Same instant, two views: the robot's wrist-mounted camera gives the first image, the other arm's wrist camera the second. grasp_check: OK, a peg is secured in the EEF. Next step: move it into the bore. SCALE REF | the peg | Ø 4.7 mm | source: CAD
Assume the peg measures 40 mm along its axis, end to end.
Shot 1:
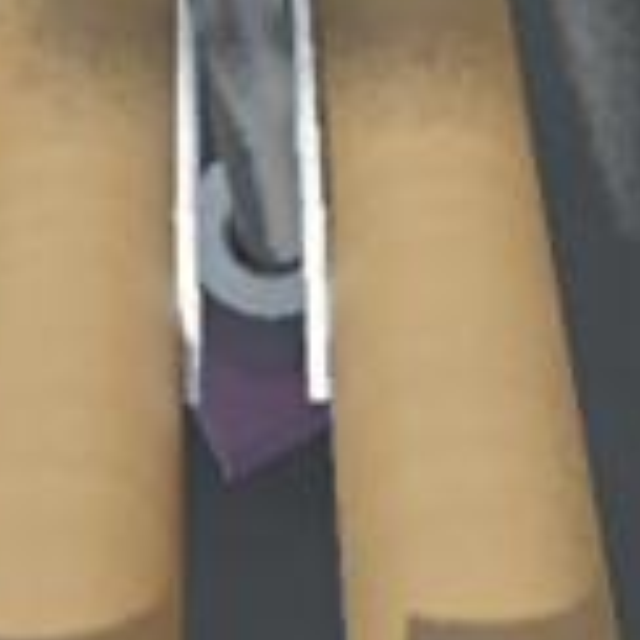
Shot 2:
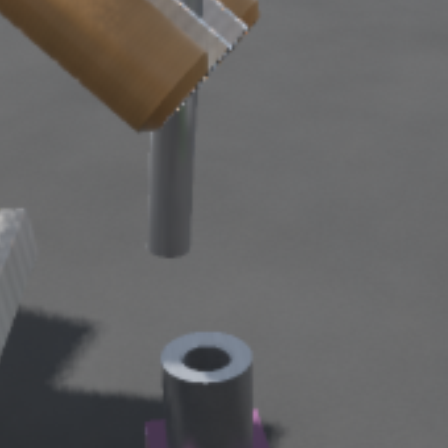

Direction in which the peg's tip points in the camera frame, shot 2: [-0.11, 0.91, 0.40]
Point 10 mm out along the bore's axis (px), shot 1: [270, 173]
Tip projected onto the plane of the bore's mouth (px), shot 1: [278, 294]
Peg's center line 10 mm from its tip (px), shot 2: [171, 162]
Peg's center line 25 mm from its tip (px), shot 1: [242, 42]
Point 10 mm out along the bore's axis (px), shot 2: [204, 280]
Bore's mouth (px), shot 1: [271, 228]
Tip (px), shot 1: [277, 221]
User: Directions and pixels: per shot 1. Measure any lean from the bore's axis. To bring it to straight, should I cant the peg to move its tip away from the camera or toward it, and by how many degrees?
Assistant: Tip away from the camera, 2.4°
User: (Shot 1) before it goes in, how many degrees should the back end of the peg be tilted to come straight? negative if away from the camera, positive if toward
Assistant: +2.4°
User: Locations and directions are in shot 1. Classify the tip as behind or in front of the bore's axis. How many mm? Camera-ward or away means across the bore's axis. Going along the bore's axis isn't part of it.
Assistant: In front, 3.9 mm
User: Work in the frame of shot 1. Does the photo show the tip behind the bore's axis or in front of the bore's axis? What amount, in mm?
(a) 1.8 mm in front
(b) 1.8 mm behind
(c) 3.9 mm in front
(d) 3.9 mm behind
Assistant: c
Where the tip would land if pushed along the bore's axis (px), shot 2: [173, 352]
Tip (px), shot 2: [168, 248]
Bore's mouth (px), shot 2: [206, 356]
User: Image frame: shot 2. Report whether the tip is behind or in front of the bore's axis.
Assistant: Behind
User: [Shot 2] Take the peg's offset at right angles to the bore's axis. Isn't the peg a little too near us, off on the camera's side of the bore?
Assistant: No
